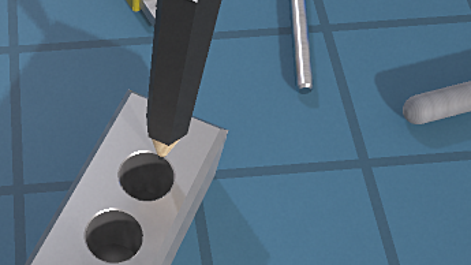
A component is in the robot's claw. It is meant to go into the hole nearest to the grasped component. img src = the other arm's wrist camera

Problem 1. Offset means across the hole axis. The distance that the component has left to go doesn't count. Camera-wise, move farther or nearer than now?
Nearer
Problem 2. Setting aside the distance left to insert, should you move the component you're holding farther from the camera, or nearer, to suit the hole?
Nearer
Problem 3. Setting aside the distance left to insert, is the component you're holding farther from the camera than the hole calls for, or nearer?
Farther
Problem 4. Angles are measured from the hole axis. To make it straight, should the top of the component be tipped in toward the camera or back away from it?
It should be tipped 10 degrees back away from the camera.
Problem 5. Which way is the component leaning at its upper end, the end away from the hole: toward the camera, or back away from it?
Toward the camera
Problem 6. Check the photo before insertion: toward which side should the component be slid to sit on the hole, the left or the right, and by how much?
The left, 3 mm
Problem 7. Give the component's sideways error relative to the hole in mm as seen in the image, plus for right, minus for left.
+3 mm
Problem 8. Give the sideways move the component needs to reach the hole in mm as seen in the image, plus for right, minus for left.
-3 mm
